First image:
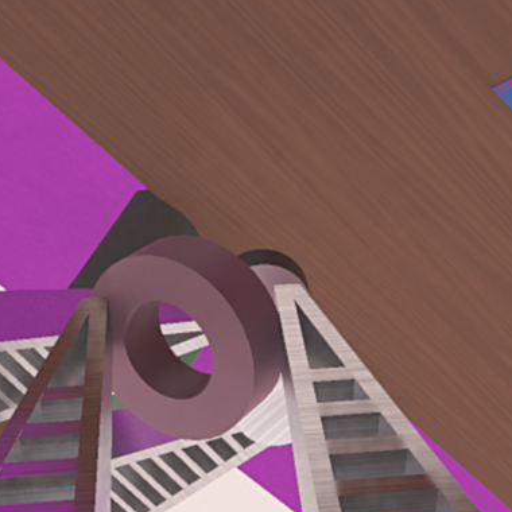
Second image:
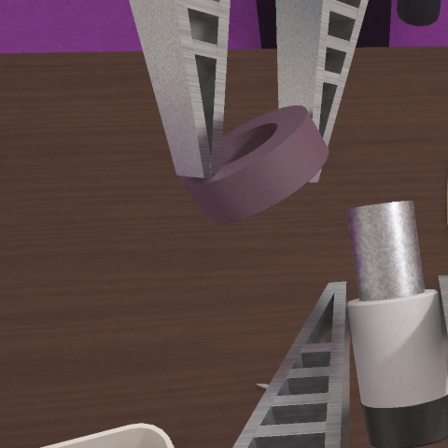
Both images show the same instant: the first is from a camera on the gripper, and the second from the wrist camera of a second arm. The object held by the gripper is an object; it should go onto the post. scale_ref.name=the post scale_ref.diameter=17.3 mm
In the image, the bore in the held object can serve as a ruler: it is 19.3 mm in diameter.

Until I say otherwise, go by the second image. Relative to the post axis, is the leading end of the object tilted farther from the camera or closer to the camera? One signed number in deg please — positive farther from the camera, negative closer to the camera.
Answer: 26
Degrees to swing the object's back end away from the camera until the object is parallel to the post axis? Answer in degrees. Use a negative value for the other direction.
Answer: 26
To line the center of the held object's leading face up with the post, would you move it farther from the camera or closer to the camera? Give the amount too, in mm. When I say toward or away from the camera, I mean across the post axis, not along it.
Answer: closer, 5.2 mm
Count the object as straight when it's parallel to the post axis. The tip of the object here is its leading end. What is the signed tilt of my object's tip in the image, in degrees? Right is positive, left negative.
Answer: 21°
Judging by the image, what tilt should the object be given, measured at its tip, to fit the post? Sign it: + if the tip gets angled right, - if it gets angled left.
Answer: -21°
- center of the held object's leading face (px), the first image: [201, 326]
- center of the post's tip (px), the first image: [275, 409]
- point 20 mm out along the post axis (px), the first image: [282, 462]
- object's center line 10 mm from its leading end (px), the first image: [170, 348]
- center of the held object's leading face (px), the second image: [267, 182]
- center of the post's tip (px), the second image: [379, 205]
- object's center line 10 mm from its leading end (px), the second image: [246, 148]
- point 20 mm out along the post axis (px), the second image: [368, 125]
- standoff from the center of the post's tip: 9.7 mm
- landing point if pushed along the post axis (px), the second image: [273, 220]
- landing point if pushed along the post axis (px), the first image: [201, 305]
